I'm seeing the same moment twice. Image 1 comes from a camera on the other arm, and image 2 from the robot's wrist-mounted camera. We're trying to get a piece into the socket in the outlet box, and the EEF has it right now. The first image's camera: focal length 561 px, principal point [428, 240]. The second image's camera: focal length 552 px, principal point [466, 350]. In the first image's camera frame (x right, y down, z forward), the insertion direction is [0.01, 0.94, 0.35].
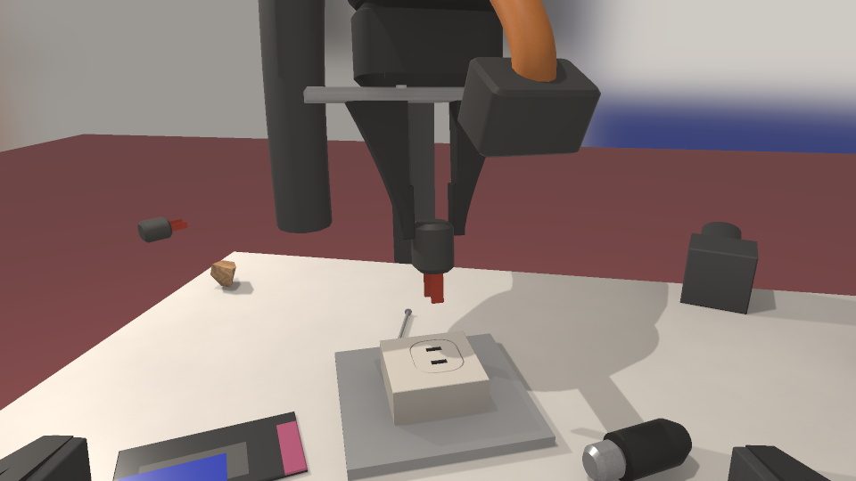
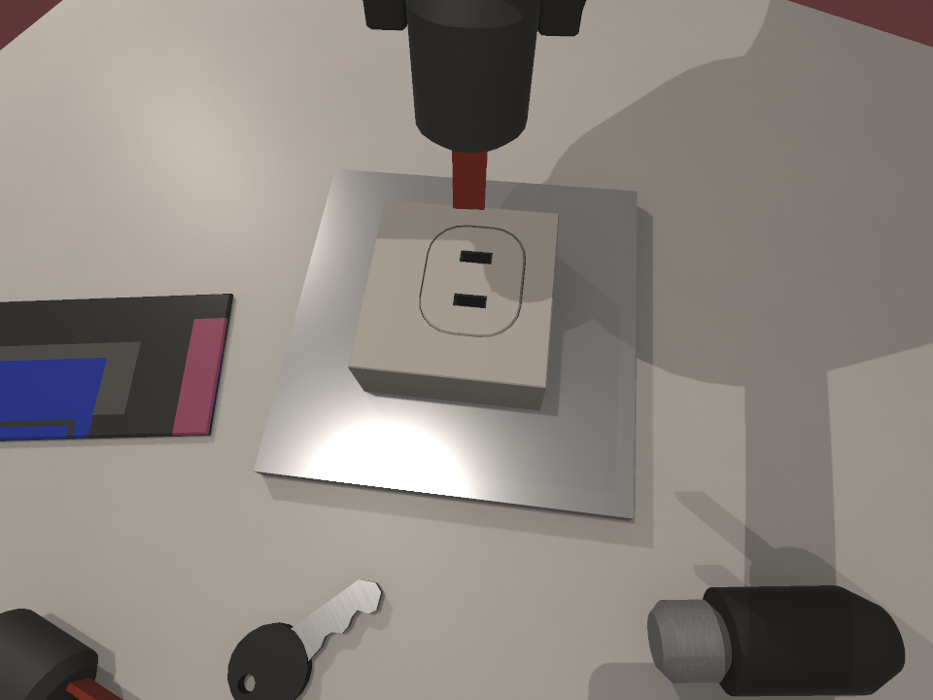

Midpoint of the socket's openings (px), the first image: [436, 355]
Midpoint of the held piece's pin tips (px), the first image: [433, 299]
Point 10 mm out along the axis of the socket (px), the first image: [436, 338]
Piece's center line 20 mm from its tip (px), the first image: [432, 261]
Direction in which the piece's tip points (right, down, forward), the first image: [0.02, 0.98, 0.17]
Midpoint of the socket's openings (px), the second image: [473, 278]
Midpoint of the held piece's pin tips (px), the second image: [470, 186]
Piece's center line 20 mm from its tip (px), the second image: [472, 96]
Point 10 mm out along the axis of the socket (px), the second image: [471, 257]
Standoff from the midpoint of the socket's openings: 30.2 mm
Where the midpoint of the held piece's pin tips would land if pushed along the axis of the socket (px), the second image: [474, 263]
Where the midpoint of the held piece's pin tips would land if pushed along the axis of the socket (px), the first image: [434, 351]
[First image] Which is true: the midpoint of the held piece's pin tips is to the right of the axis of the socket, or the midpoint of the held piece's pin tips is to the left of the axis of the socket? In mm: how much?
1.0 mm left
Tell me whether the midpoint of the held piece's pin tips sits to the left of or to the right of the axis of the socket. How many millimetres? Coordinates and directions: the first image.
1.0 mm left
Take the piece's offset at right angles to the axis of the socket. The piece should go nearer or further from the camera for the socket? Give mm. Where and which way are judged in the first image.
Nearer, 4.3 mm.
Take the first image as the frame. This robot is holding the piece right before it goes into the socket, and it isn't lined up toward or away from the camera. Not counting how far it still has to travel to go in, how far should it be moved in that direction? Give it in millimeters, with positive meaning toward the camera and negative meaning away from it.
+4.3 mm
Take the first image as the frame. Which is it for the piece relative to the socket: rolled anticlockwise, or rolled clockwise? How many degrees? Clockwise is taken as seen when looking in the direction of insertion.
4.3 deg anticlockwise
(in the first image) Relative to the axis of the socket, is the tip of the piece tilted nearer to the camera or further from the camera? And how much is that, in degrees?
10.3 deg nearer
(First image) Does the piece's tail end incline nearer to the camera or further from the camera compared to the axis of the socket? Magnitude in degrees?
10.3 deg further
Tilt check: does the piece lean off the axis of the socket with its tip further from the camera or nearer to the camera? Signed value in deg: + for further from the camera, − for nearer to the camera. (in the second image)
-9.8
